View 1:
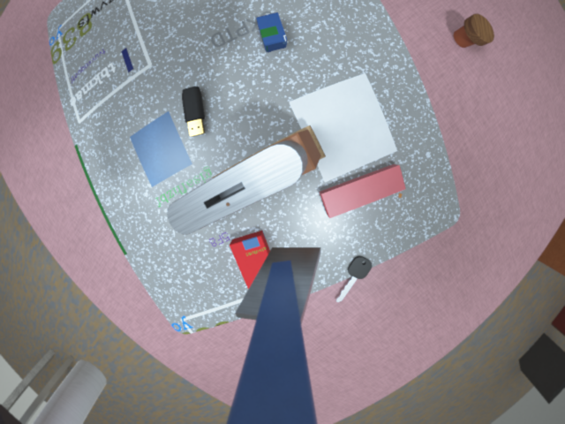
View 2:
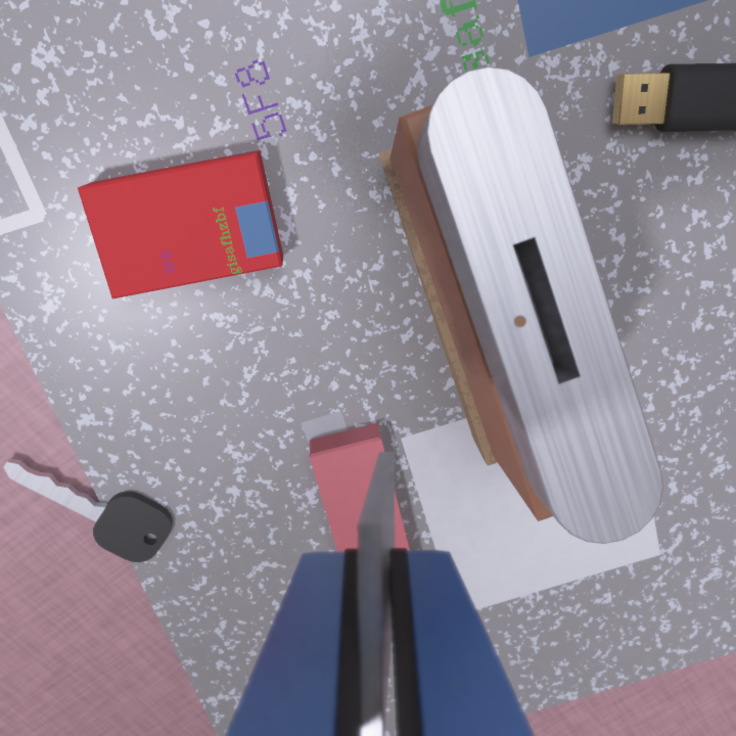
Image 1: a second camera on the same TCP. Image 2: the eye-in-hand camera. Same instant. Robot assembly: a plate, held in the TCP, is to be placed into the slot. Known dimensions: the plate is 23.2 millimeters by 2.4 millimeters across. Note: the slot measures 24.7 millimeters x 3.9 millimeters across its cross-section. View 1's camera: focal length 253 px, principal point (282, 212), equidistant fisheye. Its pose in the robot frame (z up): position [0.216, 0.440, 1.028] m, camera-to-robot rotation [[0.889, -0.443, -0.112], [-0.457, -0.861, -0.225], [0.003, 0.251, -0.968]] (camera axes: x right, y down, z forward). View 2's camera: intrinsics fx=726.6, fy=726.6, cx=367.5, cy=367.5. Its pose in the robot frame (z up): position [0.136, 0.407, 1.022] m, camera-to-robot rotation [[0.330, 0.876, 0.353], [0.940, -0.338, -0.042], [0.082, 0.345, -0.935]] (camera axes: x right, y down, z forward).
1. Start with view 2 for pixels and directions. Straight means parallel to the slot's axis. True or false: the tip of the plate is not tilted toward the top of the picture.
True

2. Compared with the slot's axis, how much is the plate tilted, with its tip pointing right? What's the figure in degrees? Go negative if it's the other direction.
+4

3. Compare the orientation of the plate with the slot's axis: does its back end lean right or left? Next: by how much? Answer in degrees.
Left, 4°

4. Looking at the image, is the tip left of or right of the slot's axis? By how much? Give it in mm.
Left, 26.6 mm

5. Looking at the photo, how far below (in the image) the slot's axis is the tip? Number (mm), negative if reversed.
+34.0

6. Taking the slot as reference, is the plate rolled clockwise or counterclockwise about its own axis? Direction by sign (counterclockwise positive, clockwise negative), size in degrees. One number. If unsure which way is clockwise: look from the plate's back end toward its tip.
-19

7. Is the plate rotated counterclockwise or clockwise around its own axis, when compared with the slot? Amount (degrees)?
Clockwise, 19°
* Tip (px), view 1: (296, 249)
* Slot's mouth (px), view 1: (223, 195)
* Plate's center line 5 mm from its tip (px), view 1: (293, 255)
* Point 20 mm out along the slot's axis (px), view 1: (204, 209)
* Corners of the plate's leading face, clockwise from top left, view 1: (272, 247), (320, 246), (321, 251), (273, 251)
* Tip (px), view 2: (387, 521)
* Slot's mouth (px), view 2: (547, 311)
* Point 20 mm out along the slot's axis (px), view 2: (582, 319)
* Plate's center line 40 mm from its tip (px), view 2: (372, 621)
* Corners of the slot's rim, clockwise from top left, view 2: (512, 244), (535, 236), (580, 376), (558, 384)
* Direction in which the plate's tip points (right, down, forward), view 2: [0.07, -0.06, 1.00]
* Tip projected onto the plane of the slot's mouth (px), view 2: (386, 508)
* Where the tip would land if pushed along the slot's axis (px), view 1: (298, 243)

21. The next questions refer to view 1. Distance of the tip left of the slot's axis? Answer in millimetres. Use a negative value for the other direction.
-37.3

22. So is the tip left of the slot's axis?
No
